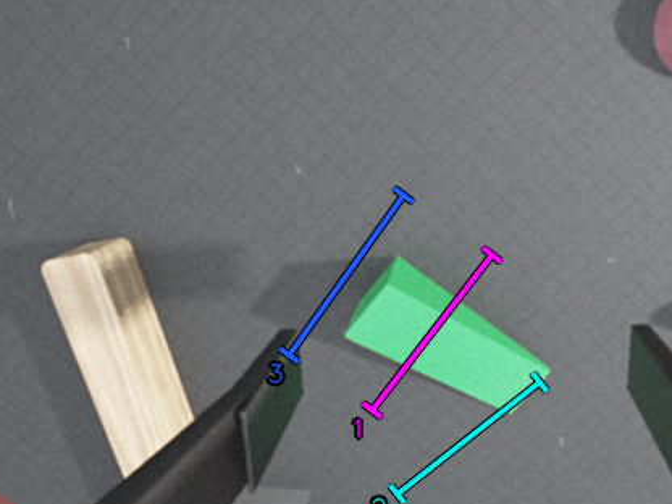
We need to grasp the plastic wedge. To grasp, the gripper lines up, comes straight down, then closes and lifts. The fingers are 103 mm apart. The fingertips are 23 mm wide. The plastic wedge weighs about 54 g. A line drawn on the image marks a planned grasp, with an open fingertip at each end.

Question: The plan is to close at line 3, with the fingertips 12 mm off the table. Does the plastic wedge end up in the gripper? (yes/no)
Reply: no
